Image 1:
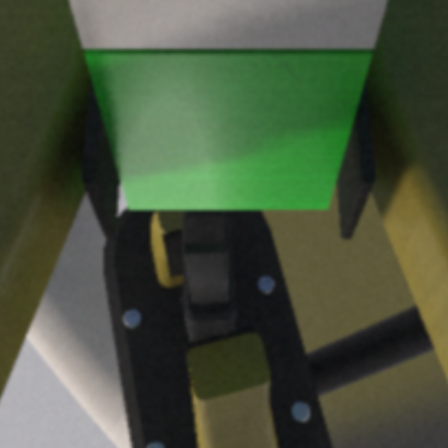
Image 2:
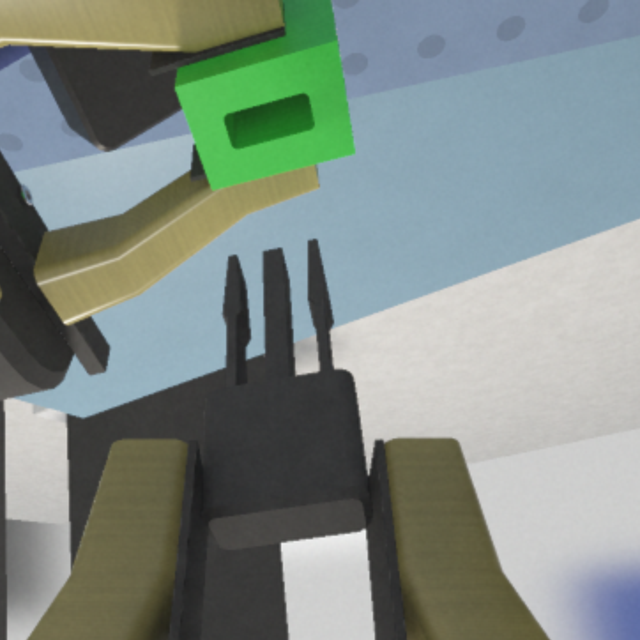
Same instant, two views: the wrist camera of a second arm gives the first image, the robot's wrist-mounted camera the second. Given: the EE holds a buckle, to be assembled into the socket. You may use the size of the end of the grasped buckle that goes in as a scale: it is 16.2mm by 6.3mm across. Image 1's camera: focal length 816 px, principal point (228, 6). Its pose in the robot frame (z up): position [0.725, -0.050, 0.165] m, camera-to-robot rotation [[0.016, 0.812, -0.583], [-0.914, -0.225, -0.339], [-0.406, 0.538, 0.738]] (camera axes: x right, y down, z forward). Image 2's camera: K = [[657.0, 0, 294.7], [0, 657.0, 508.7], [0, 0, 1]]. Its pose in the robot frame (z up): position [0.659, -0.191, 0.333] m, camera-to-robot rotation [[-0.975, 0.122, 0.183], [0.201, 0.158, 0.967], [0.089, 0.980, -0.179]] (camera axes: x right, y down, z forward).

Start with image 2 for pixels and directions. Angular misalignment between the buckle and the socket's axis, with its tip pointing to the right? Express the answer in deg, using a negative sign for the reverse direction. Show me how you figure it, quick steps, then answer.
Tip at (276, 264)
50 mm back along its center line: (287, 520)
If it were straight, that would be at (280, 521)
The difference has a component of 7.1 px to the right
At about 8.35 px/mm, that's 7.1 / 8.35 = 0.9 mm
Its back end leans asin(0.9 / 50) = 1° that way, so its tip points to the left
Answer: -1
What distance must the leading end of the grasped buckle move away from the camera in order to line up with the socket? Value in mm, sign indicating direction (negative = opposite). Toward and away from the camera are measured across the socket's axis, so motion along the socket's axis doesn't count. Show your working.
Image 2: tip at (276, 264), socket at (269, 122)
Image 1: tip at (203, 205), socket at (228, 79)
Let g be the gap along the axis, d the offset away from image 2's camera, and s the offset to the right in image 2
s ≈ 0.9 mm
In image 2 it looks 19.9 mm out along the axis: 0.43 g + 0.9 d - 0.01 s = 19.9
In image 1 it looks -3.7 mm across the axis (right is positive): -0.97 d - 0.25 s = -3.7
Solving: g = 38.8 mm, d = 3.6 mm
Answer: -3.6
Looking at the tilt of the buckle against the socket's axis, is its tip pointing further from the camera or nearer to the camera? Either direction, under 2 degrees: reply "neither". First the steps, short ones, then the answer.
If it were straight, the buckle would be seen about 35° from end-on
It's seen about 35° from end-on
Its back end leans 35 - 35 = 0°
Answer: neither
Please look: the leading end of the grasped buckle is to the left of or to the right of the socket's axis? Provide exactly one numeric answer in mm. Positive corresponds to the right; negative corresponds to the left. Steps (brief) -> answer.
Tip at (276, 264), socket at (269, 122)
Gap along the axis ≈ 39.0 mm
Pushed straight in, it lands at (274, 141)
Its miss has a component of 4.5 px to the right
Scale that way ≈ 5.17 px/mm
Offset = 4.5 / 5.17 = 0.9 mm
Answer: 0.9
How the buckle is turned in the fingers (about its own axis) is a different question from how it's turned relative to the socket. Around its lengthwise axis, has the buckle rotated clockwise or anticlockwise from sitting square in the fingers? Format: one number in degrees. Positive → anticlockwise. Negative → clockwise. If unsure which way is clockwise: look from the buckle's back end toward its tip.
11
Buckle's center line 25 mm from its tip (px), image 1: (207, 253)
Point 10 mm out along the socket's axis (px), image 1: (228, 119)
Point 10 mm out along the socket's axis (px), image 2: (269, 149)
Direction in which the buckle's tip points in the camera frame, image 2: [-0.04, -0.82, 0.56]
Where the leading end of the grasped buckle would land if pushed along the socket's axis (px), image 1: (195, 79)
